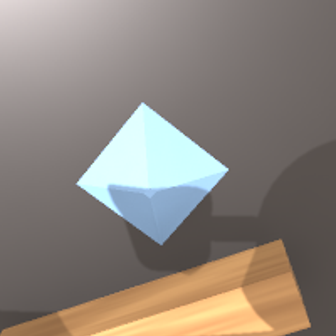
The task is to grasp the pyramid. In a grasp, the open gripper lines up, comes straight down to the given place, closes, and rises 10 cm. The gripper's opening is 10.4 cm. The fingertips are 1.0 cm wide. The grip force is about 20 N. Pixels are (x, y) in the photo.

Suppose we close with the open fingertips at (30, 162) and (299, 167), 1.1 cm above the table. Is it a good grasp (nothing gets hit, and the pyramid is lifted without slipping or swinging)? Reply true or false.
false
